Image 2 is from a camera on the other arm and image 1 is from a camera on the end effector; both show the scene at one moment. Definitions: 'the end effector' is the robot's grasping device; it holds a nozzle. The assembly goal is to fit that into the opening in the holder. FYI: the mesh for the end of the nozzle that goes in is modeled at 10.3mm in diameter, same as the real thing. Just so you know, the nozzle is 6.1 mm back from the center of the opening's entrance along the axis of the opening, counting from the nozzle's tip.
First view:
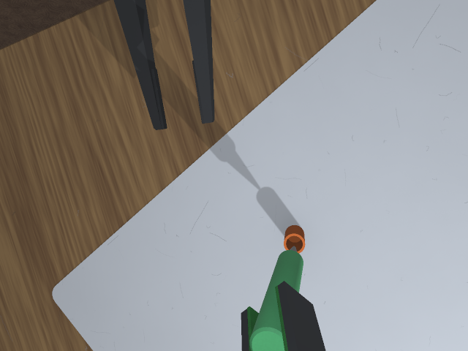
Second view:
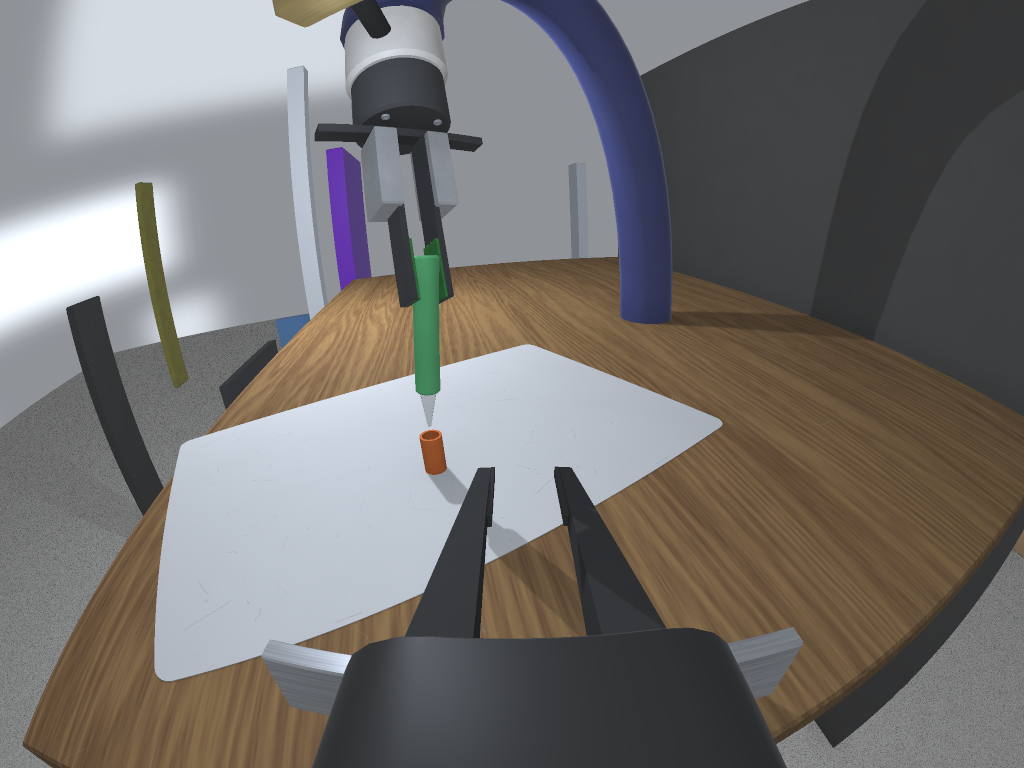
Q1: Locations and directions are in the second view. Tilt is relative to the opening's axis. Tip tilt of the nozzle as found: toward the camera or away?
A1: As found, the tip is tilted 2° toward the camera.
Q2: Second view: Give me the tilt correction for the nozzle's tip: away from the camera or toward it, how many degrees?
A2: Away from the camera, 2°
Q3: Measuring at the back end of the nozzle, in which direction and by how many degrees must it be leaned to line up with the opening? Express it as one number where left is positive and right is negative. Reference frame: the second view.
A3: +6°
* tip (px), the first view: [294, 247]
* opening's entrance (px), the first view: [294, 244]
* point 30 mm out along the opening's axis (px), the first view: [293, 258]
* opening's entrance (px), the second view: [430, 435]
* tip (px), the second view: [429, 426]
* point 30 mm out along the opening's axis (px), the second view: [423, 391]
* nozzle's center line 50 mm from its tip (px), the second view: [426, 347]
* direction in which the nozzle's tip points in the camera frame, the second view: [-0.03, 0.94, 0.33]
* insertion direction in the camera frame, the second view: [0.05, 0.92, 0.39]
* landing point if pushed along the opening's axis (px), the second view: [430, 434]
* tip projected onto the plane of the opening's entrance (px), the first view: [294, 244]
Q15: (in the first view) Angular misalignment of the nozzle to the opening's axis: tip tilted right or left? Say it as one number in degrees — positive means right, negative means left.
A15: 4
